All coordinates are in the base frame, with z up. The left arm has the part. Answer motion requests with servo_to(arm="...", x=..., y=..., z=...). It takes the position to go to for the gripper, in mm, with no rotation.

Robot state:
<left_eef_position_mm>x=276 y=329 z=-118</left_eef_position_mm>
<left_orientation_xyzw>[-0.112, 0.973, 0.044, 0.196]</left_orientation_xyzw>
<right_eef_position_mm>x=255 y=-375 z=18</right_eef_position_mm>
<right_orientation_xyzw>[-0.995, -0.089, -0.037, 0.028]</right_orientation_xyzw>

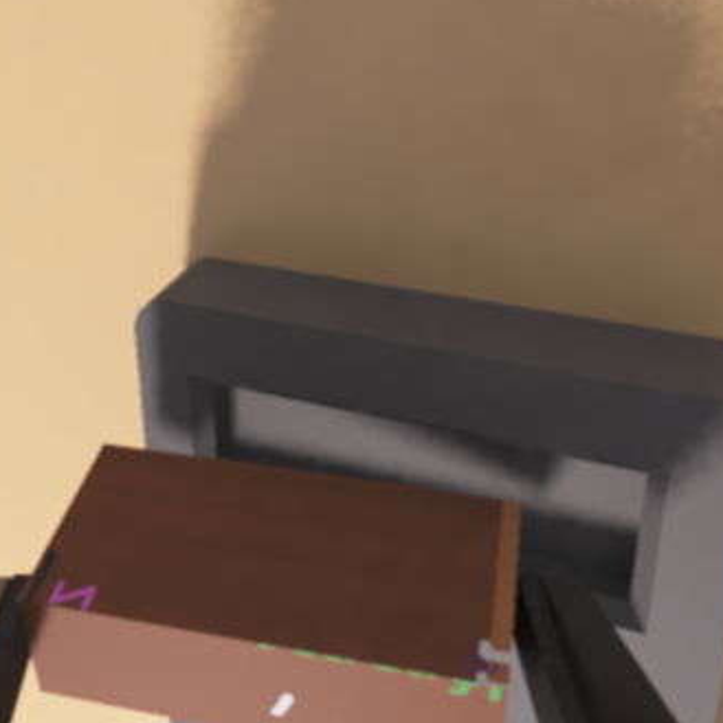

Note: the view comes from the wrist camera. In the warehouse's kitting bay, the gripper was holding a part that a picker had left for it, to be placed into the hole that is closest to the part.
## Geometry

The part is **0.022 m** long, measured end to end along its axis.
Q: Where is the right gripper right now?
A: x=255 y=-375 z=18
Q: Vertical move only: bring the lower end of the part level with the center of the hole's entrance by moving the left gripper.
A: servo_to(arm="left", x=276, y=329, z=-123)
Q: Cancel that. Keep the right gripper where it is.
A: servo_to(arm="right", x=255, y=-375, z=18)
